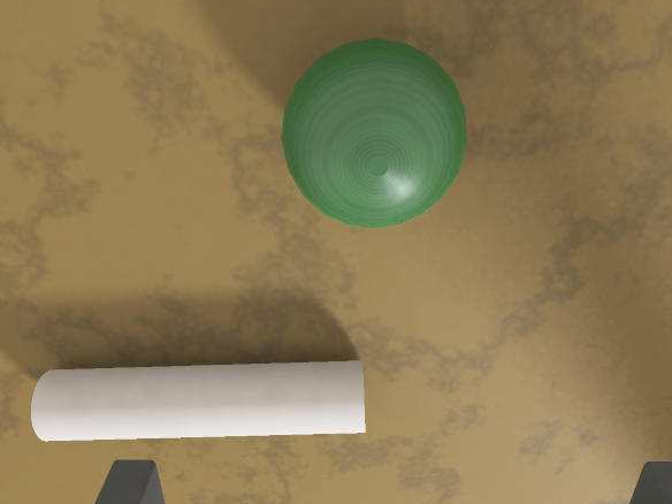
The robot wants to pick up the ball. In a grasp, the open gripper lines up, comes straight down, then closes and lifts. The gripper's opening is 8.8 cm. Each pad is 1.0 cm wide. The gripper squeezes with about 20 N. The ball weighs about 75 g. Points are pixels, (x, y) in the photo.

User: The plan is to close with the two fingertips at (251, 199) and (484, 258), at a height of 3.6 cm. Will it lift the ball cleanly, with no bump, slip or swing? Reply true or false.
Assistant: false
